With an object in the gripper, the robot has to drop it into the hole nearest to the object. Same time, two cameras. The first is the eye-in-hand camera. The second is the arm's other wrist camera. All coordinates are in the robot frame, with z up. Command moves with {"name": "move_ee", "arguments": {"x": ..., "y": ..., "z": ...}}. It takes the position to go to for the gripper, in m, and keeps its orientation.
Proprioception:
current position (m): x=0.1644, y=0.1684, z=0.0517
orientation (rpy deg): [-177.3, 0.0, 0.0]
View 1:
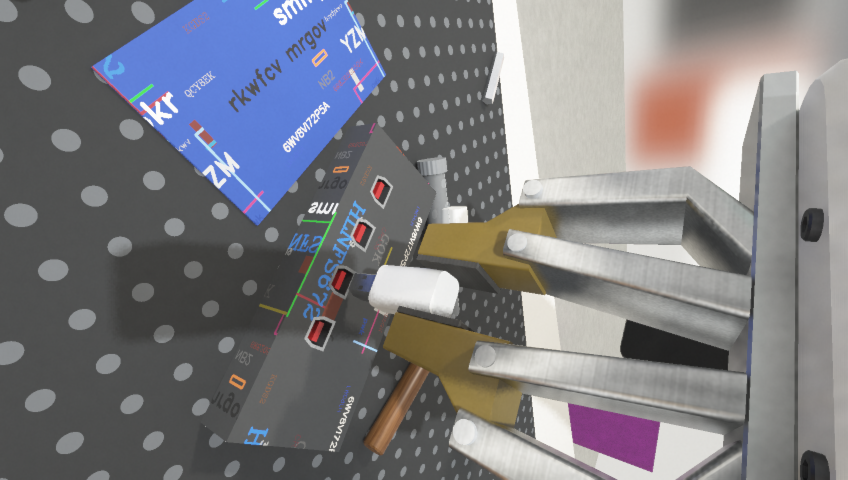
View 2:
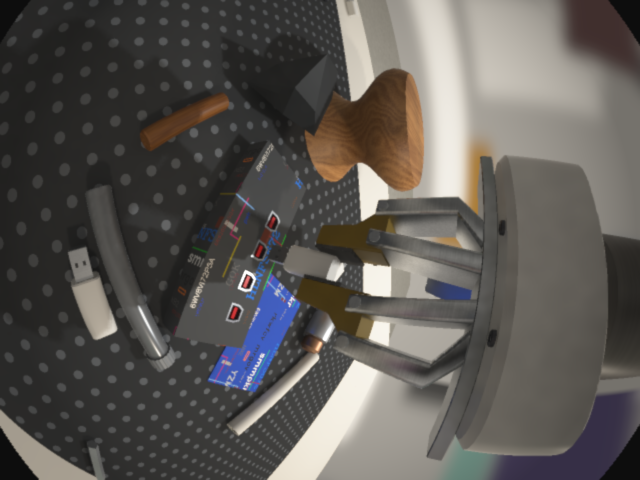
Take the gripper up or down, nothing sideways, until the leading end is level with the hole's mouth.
{"name": "move_ee", "arguments": {"x": 0.1644, "y": 0.1684, "z": 0.0426}}
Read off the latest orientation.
[-177.3, 0.0, 0.0]
